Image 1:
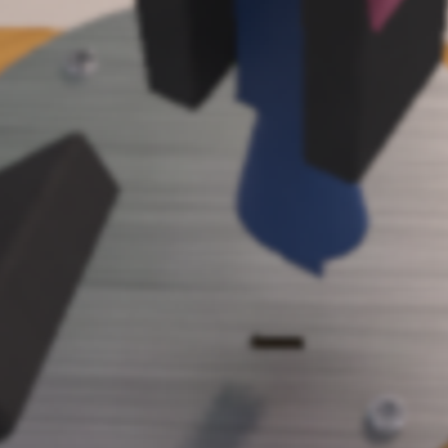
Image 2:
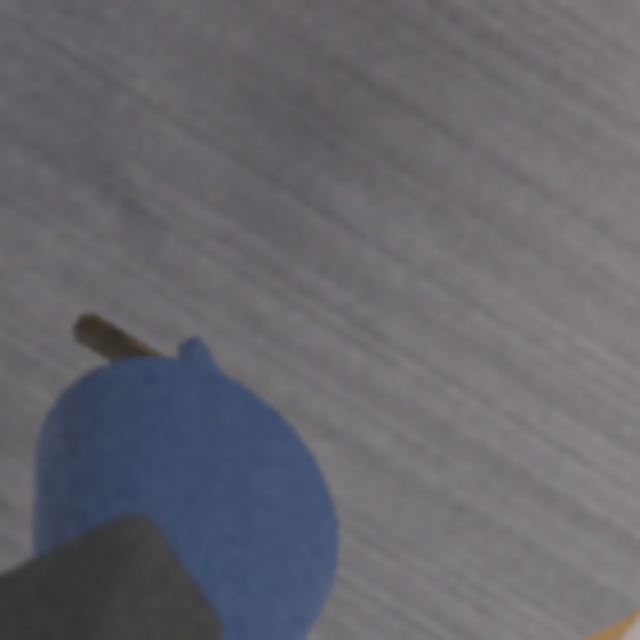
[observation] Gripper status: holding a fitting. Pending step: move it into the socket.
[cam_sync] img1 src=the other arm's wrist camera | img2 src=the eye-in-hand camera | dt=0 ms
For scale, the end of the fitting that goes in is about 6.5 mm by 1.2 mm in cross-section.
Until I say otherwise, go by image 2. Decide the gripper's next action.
Twist the fitting 29° counterclockwise, as seen from its rear end. Move the fitting 4.9 mm left and 4.9 mm away from the camera. Then slide it straight in.
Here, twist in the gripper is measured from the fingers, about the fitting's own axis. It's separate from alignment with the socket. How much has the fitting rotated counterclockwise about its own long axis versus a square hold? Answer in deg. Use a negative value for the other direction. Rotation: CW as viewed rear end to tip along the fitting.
-2
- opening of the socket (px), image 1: [276, 342]
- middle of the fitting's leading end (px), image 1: [302, 265]
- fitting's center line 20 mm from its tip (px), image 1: [301, 176]
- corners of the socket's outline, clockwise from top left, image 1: [249, 334], [305, 336], [304, 350], [248, 348]
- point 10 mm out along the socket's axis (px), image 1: [275, 304]
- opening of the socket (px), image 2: [132, 355]
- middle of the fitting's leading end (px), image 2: [218, 385]
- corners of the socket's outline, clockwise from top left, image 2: [86, 308], [198, 375], [178, 402], [66, 335]
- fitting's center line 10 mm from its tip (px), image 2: [194, 481]
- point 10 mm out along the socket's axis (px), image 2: [105, 444]
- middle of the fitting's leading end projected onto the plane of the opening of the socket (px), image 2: [238, 303]
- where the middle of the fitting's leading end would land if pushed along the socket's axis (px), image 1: [303, 303]
